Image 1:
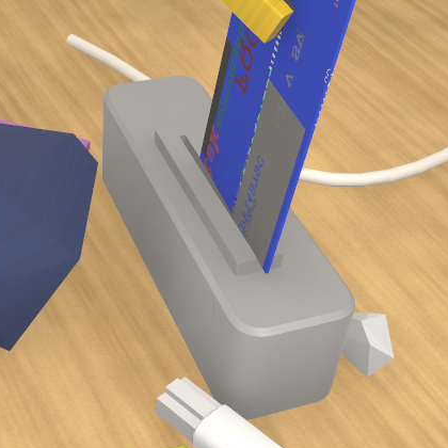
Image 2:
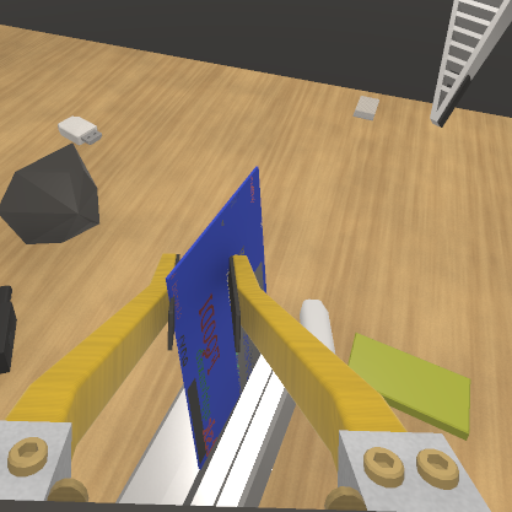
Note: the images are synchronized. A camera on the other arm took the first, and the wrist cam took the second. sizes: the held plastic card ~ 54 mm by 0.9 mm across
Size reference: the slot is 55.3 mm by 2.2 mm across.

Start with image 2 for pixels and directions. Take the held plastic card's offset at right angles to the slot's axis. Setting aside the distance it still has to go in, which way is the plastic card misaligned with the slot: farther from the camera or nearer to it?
Farther
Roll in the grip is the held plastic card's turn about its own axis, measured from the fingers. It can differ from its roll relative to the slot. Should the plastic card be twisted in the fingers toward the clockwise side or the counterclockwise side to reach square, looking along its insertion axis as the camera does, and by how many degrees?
the counterclockwise side, 31 degrees
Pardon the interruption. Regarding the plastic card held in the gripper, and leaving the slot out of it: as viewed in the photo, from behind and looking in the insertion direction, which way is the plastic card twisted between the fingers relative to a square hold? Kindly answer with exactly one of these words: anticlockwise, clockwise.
clockwise
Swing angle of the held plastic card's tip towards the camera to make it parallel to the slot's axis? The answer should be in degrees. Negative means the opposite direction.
-3
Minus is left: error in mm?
6.0 mm
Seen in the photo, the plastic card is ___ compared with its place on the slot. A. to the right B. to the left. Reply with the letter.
A
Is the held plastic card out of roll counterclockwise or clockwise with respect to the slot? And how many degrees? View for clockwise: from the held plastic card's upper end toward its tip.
2° clockwise
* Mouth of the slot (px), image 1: (214, 186)
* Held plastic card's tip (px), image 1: (231, 211)
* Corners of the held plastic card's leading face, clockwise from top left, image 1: (200, 160), (203, 160), (266, 270), (263, 270)
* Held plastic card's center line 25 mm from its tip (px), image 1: (250, 140)
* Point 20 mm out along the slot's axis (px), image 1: (221, 130)
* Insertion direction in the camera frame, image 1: [-0.06, 0.72, 0.69]
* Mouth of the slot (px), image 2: (220, 431)
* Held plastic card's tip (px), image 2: (237, 396)
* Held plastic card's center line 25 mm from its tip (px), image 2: (232, 351)
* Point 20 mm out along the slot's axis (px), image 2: (220, 399)
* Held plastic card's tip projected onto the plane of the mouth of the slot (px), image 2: (237, 397)
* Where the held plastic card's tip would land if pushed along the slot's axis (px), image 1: (231, 213)
